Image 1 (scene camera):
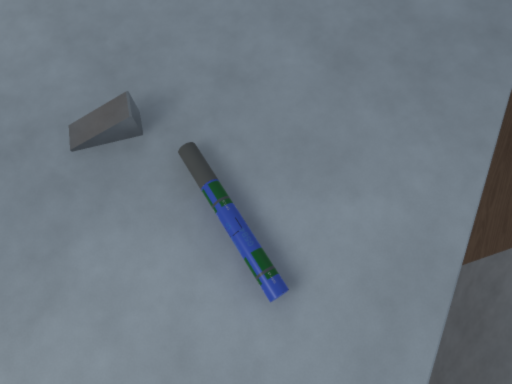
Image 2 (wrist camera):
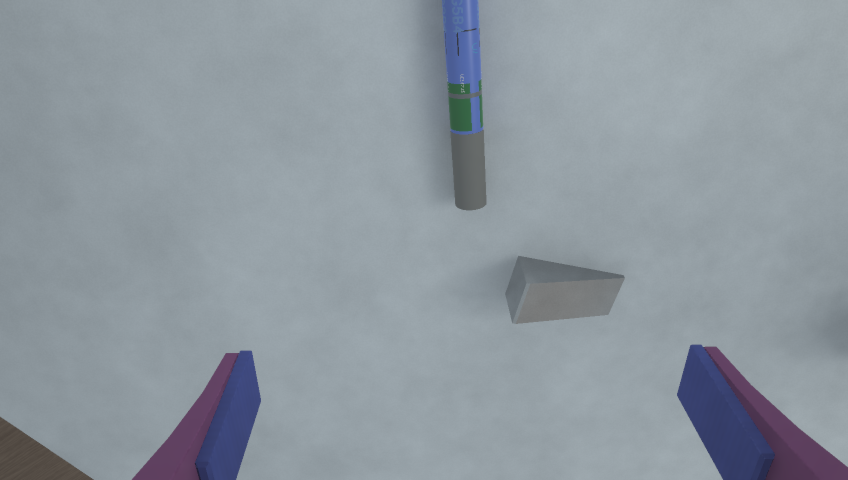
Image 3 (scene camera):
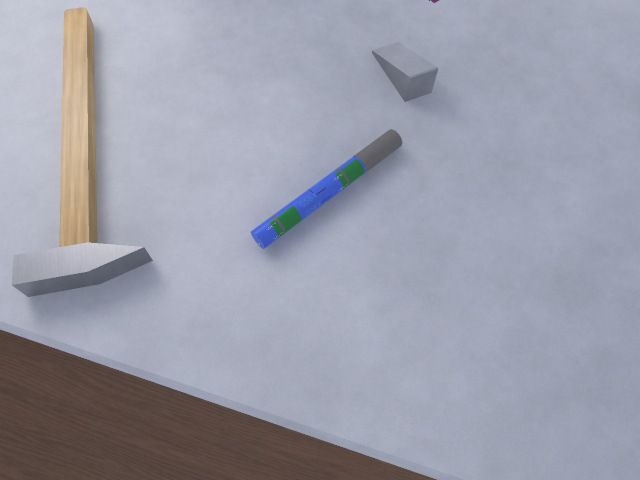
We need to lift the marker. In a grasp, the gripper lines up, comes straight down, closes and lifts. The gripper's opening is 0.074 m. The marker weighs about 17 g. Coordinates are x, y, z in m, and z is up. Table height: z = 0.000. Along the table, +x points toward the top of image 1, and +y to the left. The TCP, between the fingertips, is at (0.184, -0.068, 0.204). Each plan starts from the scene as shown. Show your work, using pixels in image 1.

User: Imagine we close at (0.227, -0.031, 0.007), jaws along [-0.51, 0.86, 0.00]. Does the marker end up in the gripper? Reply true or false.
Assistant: Open fingertips: (154, 172) and (233, 132)
Their height above the table: 0.007 m
Way in: clear.
The fingers overlap it by 0.009 m from their tips.
Width at the pads: 0.015 m
Once gripped, the pads press on it head-on.
Weight: about 17 g
Center of mass: (228, 215), 0.065 m horizontally from the middle of where it's gripped
The pads can hold that.
Answer: true

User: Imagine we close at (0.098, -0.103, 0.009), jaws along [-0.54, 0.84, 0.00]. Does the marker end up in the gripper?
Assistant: Open fingertips: (240, 347) and (329, 284)
Their height above the table: 0.009 m
Way in: clear.
Between the pads: nothing. They close 0.007 m to the side of it.
Answer: No.

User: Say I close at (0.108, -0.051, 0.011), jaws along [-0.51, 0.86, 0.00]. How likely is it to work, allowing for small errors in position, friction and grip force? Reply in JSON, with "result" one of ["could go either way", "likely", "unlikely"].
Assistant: Open fingertips: (162, 329) and (256, 272)
Their height above the table: 0.011 m
Way in: a finger hits the marker at (257, 262).
Answer: {"result": "unlikely"}

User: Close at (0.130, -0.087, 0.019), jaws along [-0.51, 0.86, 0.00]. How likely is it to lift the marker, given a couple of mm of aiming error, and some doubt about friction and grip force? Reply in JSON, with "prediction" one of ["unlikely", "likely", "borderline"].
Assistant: Open fingertips: (215, 293) and (307, 237)
Their height above the table: 0.019 m
Way in: clear.
Between the pads: nothing. They close 0.003 m short of it.
Answer: {"prediction": "unlikely"}

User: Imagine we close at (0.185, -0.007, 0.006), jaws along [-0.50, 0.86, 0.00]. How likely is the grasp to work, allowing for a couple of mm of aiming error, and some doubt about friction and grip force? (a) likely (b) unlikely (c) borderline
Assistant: Open fingertips: (117, 221) and (202, 177)
Their height above the table: 0.006 m
Way in: a finger hits the marker at (205, 176).
Answer: b
